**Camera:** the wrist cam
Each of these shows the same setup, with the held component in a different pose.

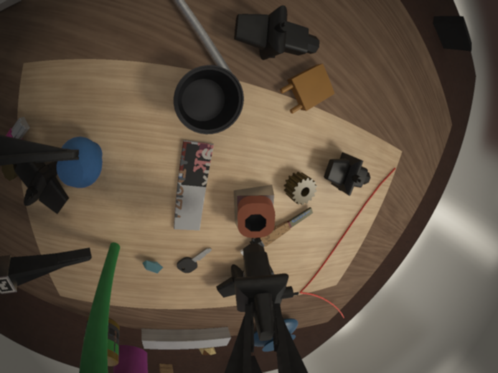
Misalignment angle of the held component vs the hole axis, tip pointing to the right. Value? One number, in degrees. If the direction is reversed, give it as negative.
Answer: -3

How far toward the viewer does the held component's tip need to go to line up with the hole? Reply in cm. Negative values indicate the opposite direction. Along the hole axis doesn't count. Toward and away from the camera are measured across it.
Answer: 0.52

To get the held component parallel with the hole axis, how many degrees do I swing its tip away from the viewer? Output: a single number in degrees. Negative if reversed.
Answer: 7

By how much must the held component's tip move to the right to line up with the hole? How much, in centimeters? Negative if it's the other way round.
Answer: 0.37
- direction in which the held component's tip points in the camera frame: [-0.10, -0.53, 0.85]
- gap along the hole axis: 2.60 cm

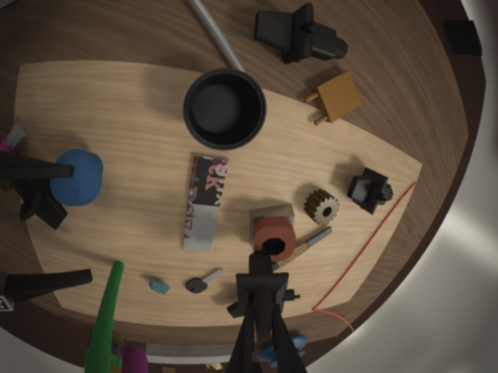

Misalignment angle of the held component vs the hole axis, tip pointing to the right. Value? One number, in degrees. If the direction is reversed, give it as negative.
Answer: -1

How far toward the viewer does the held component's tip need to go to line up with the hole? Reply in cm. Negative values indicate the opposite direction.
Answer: 0.73

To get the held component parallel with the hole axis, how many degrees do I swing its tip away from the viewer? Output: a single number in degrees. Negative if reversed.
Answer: -2

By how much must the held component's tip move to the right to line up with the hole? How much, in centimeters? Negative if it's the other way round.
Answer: 1.12
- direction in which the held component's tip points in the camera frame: [0.00, -0.36, 0.93]
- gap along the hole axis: 0.25 cm

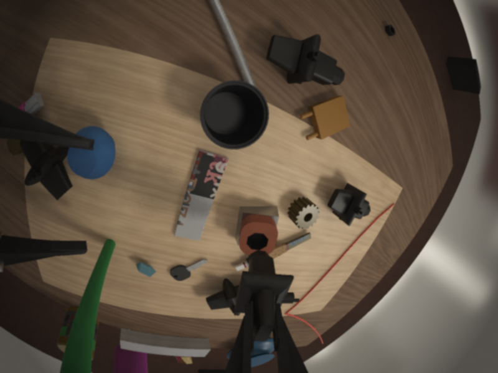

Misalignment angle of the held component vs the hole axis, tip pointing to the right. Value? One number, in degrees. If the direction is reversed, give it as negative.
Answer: 0

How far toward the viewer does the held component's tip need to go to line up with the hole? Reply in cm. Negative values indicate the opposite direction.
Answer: 0.15

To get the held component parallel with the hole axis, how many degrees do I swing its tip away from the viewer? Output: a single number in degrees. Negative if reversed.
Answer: 0

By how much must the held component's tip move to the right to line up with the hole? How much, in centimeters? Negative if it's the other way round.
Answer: -0.06
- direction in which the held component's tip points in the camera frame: [0.00, -0.36, 0.93]
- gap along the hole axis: 1.84 cm

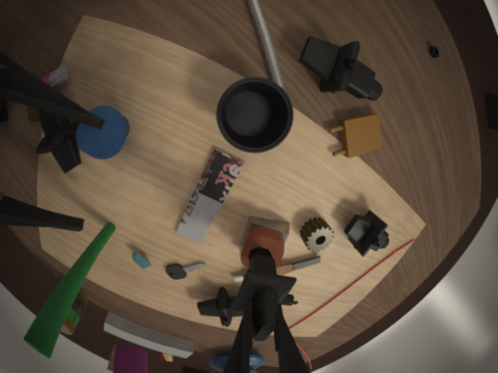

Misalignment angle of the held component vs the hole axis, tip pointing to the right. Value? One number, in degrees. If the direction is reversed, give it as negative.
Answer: -10

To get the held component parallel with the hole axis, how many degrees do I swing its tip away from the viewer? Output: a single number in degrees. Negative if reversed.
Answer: 2

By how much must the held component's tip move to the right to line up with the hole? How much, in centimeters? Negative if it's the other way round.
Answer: 0.04
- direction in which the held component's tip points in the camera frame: [0.00, -0.36, 0.93]
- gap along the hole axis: 0.14 cm

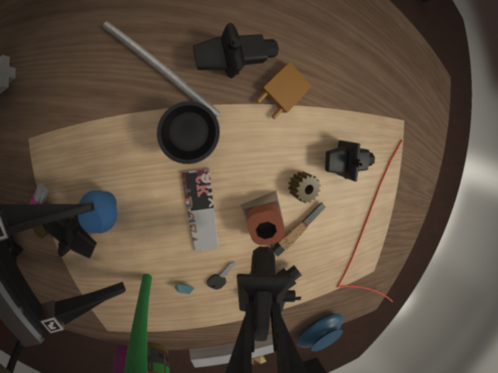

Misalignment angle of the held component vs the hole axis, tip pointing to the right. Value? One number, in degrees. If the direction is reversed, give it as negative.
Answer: 4

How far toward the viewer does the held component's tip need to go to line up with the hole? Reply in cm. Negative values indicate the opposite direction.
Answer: 0.04

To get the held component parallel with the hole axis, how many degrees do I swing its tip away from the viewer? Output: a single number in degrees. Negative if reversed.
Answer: 5

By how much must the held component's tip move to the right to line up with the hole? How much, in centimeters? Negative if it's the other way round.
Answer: 0.43
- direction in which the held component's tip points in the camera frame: [0.06, -0.46, 0.89]
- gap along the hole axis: 2.79 cm

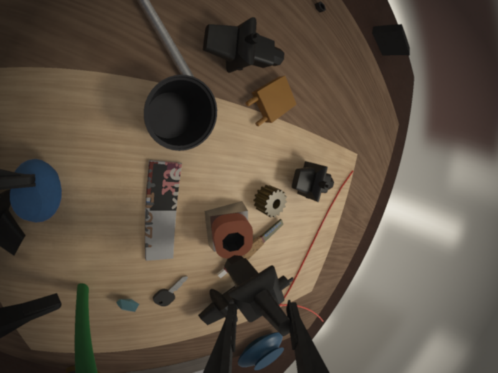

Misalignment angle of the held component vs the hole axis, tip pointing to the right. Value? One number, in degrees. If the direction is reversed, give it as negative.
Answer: -10

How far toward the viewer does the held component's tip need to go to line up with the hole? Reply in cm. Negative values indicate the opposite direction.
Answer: 0.71

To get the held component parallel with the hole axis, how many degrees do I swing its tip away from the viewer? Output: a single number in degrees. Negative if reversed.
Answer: 3

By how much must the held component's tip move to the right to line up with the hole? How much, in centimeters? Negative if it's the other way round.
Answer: 0.59
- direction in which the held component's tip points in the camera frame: [-0.48, -0.30, 0.83]
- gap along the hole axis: 1.43 cm

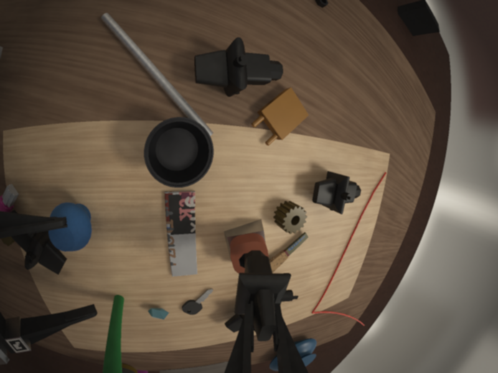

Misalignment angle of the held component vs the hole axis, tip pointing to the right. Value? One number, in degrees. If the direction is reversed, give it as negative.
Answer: 2

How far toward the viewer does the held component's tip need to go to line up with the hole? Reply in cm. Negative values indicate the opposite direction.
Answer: -1.03

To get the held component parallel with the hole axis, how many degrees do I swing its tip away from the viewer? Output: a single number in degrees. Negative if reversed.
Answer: 3

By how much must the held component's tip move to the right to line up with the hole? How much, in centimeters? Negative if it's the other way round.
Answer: -0.41
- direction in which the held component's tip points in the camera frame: [-0.07, -0.37, 0.93]
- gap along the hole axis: 0.94 cm

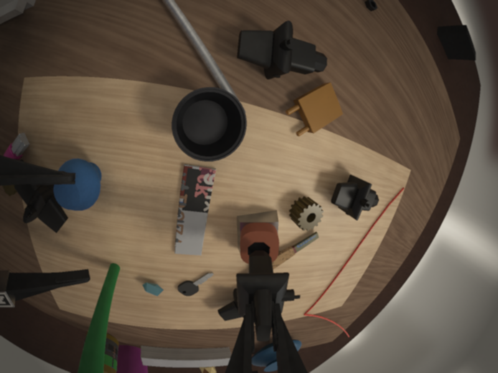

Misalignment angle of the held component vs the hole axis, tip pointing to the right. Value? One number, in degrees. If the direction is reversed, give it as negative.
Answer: 0

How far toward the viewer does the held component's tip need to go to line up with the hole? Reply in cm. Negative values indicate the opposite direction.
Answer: 0.00

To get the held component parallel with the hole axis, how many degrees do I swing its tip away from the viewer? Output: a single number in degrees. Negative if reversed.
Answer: 0

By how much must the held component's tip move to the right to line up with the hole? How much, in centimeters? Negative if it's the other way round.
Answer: 0.00
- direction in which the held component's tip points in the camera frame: [0.00, -0.36, 0.93]
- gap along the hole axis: 0.82 cm
